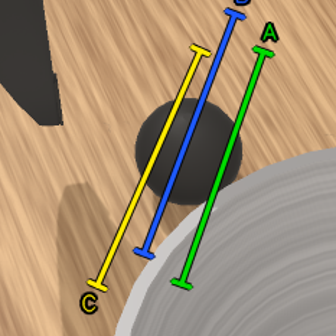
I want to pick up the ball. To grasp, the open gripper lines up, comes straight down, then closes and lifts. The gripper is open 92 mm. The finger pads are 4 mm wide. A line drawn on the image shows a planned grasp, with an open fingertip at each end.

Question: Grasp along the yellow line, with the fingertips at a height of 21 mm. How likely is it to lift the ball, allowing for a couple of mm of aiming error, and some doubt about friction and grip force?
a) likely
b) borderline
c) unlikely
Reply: c
